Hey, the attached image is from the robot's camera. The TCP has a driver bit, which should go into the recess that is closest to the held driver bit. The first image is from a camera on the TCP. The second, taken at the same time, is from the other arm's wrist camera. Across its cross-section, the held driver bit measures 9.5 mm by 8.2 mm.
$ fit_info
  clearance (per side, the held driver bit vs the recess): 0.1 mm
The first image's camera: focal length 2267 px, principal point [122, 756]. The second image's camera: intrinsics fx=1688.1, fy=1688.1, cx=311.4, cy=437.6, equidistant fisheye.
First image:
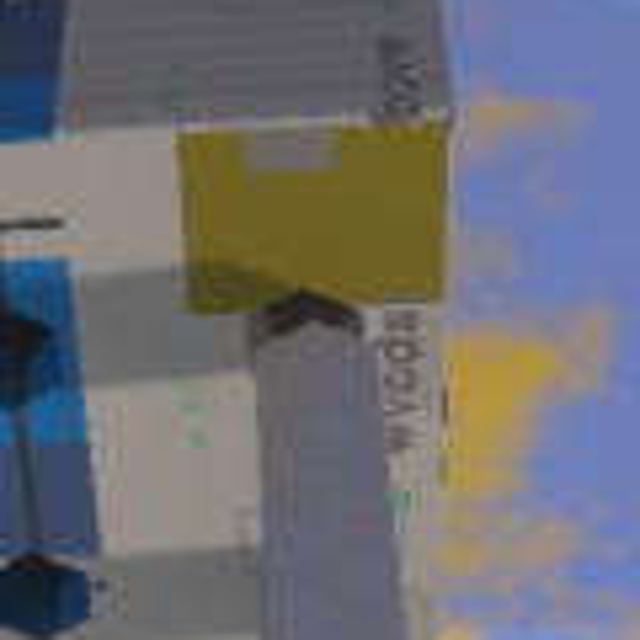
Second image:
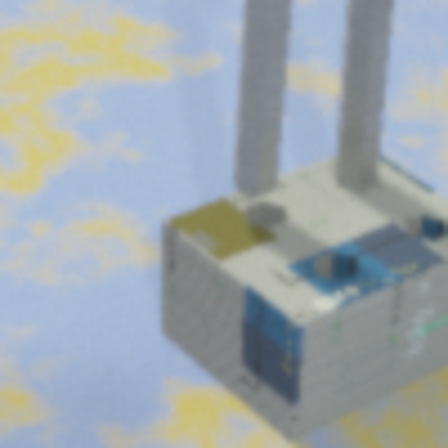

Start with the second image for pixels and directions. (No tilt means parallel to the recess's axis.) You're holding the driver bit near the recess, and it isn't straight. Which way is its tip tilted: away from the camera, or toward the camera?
toward

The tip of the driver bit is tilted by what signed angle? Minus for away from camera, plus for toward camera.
+2°

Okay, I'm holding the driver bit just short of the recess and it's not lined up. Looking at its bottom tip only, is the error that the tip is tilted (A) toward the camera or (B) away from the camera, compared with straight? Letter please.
A

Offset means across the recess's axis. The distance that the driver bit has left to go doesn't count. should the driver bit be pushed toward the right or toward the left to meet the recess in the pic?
toward the right

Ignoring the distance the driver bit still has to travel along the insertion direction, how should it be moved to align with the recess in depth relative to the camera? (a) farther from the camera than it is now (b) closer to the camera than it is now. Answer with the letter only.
a

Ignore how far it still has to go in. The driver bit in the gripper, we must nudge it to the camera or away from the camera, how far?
Away from the camera, 1.3 mm.

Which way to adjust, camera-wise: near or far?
Far.
